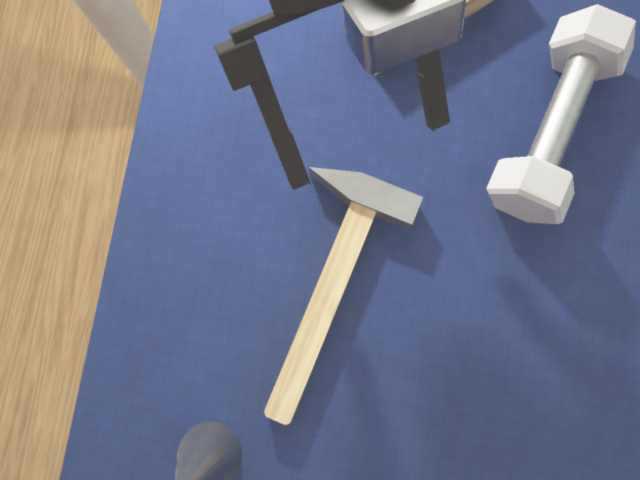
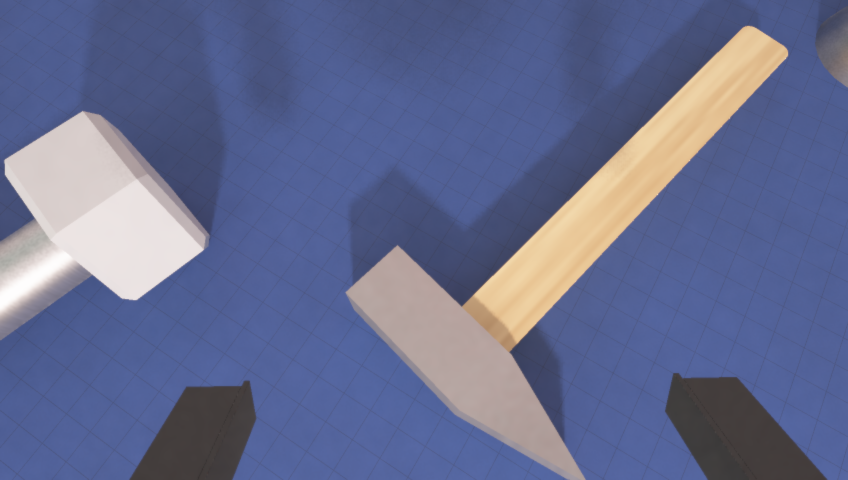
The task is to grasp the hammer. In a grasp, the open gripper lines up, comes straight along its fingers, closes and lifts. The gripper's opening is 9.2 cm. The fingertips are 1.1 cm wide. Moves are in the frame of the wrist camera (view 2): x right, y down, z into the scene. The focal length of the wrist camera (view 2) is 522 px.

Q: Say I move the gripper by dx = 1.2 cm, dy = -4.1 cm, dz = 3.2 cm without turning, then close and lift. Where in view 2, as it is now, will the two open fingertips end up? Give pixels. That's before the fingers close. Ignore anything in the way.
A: (333, 220) and (657, 215)

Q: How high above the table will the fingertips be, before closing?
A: 5.1 cm

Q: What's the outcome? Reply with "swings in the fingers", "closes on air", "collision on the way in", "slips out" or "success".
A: closes on air
